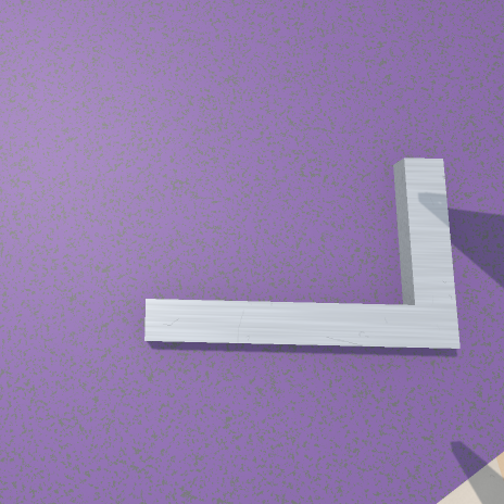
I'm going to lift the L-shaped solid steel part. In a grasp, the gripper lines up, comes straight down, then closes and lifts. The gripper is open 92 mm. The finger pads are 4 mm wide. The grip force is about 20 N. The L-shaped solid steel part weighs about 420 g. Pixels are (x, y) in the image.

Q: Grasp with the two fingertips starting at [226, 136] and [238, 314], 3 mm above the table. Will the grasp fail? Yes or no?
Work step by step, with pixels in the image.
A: Way in: a finger hits the L-shaped solid steel part at [246, 322].
Answer: Yes
